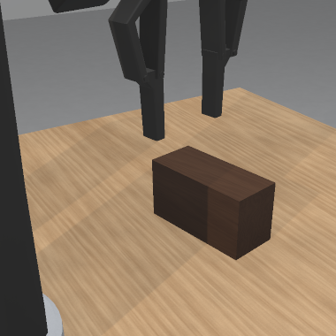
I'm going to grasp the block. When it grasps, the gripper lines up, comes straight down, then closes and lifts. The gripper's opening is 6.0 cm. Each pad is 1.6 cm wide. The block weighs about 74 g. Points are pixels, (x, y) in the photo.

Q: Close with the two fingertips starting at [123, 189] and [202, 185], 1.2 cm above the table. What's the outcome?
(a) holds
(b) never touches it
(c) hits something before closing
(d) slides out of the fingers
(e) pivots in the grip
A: d
